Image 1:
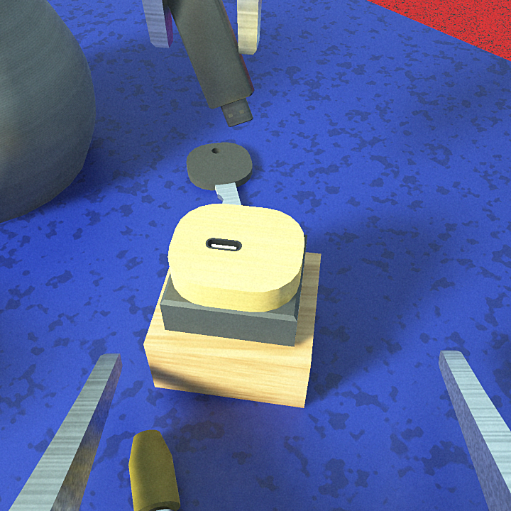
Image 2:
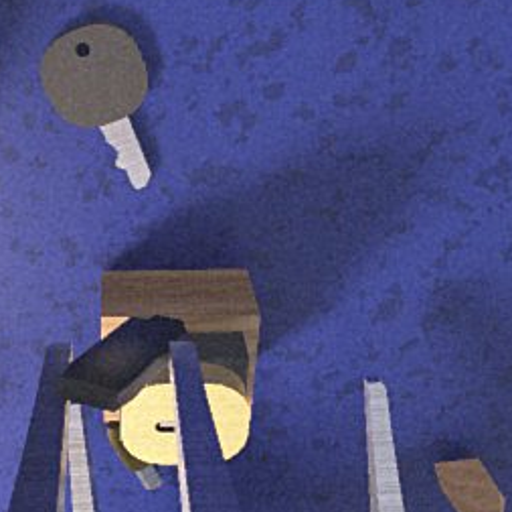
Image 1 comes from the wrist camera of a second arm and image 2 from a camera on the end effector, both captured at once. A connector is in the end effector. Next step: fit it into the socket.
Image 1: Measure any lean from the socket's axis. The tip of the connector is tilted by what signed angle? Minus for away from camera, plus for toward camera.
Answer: +23°
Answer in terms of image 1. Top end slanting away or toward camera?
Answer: away
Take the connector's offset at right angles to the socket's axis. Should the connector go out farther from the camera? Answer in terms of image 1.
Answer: No
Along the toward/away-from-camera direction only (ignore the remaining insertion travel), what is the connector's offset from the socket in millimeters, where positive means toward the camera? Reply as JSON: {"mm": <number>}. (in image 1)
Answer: {"mm": -42.4}
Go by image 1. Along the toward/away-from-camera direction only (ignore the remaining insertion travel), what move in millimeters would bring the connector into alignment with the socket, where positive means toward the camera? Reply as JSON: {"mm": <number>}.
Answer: {"mm": 42.4}
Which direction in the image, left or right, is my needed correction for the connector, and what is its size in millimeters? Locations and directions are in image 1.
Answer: Left, 5.9 mm
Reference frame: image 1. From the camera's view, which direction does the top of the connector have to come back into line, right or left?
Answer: Right
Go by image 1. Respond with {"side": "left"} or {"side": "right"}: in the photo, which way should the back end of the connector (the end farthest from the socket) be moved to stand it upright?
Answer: {"side": "right"}
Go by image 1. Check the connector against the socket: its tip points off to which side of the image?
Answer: Right
